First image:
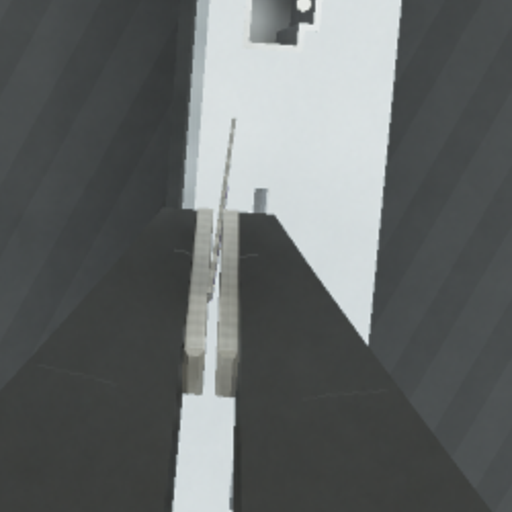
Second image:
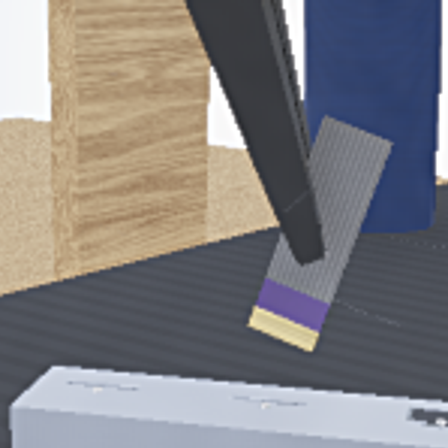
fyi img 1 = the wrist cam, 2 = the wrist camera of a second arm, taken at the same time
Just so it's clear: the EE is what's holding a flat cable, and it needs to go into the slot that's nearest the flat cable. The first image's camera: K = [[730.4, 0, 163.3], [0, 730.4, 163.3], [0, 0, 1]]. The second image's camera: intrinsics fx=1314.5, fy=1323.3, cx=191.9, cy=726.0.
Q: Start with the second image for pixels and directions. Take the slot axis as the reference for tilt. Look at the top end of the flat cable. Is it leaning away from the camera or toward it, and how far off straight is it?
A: Away from the camera, 6 degrees

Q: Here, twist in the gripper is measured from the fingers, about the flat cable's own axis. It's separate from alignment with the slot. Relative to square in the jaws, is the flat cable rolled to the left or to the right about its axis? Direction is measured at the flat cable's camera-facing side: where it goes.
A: left

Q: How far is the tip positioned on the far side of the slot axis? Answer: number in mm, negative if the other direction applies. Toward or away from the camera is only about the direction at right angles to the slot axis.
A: +7.5

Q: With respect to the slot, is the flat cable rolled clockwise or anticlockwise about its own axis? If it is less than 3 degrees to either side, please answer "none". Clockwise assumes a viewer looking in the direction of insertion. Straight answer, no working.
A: clockwise

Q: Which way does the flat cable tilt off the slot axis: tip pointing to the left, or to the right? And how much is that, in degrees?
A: left, 18 degrees

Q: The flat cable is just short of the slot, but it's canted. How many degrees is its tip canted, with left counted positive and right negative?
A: +18°
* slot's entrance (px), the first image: (257, 239)
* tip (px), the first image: (217, 249)
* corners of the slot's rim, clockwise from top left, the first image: (255, 188), (267, 188), (259, 290), (247, 290)
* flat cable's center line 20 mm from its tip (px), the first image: (219, 233)
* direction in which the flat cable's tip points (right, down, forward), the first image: [0.06, 0.20, 0.98]
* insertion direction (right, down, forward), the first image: [-0.07, -0.10, 0.99]
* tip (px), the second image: (280, 338)
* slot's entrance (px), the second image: (268, 400)
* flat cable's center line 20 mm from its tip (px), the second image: (316, 241)
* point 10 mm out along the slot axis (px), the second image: (271, 352)
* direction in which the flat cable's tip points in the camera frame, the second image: [-0.34, 0.84, 0.42]
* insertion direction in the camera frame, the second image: [-0.02, 0.85, 0.52]
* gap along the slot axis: 10.8 mm
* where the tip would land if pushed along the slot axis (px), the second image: (277, 389)
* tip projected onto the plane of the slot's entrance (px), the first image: (207, 234)

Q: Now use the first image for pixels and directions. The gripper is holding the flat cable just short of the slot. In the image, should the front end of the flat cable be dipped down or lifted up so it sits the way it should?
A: up

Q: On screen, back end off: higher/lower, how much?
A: Higher, 17°
